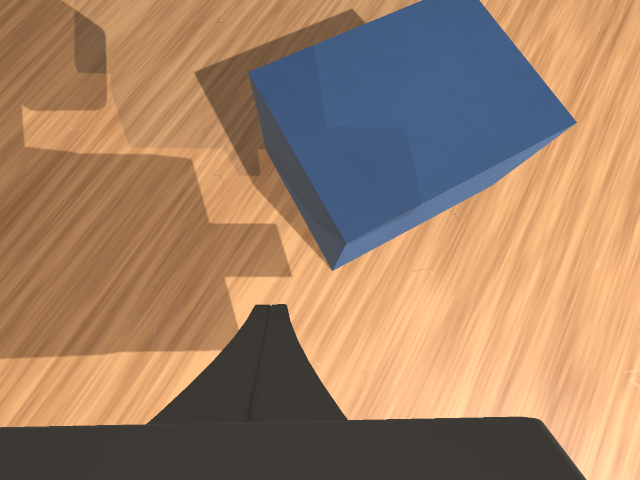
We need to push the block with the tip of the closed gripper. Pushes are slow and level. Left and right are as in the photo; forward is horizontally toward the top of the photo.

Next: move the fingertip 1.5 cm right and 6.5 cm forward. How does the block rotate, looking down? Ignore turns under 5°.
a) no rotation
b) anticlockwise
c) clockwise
c

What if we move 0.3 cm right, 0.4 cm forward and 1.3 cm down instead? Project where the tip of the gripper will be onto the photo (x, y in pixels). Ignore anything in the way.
[285, 303]

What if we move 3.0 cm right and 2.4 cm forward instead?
[368, 239]
